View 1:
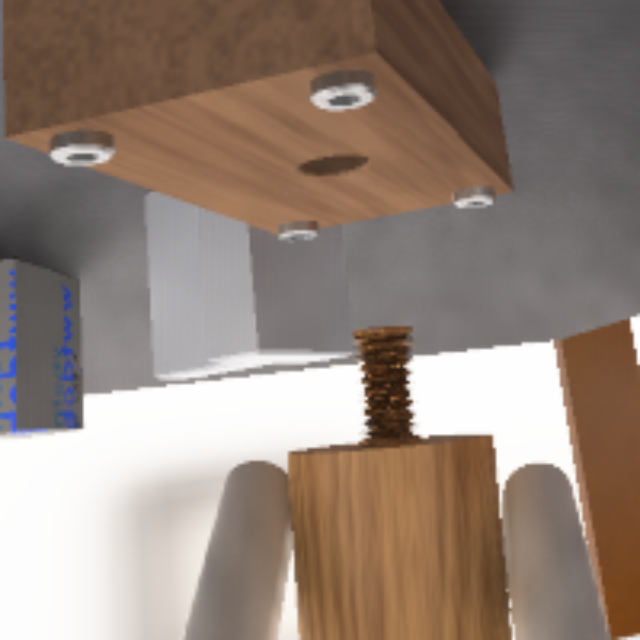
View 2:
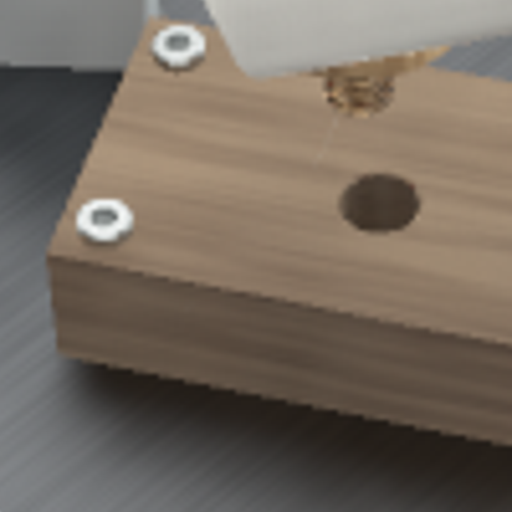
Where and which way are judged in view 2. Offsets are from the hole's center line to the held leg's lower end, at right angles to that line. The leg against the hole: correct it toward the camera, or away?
away
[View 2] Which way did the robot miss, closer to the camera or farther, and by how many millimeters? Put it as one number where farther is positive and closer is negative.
-3 mm
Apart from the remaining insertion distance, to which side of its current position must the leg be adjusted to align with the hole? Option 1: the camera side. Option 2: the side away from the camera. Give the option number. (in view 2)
2
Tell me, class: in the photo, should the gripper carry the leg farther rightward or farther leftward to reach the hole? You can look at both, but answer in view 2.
It should carry it farther rightward.
